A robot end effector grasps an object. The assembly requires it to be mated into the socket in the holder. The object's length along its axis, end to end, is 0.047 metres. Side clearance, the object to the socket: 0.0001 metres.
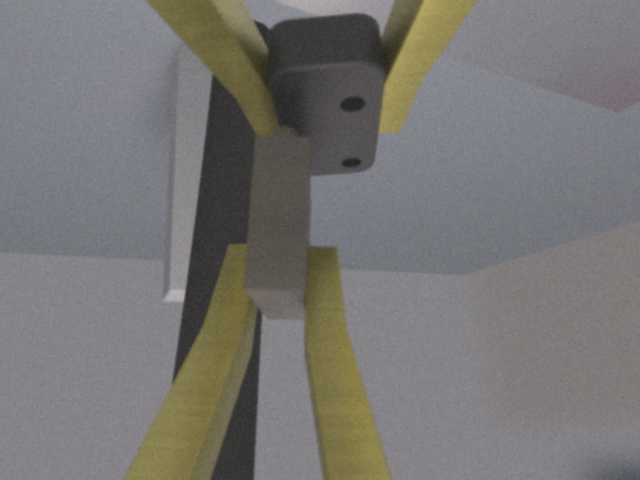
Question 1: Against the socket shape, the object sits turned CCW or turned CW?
CW
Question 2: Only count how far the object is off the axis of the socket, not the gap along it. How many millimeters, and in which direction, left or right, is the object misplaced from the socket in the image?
20.7 mm, left
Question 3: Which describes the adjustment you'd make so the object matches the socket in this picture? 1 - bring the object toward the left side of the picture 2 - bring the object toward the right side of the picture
2
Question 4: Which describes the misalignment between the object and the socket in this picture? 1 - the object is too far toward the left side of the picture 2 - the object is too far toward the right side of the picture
1
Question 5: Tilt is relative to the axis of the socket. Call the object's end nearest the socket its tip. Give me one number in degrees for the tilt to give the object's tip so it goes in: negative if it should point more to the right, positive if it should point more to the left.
+5°
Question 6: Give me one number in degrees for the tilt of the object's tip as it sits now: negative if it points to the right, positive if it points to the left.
-5°
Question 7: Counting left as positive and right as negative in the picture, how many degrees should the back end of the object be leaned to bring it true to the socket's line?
-5°
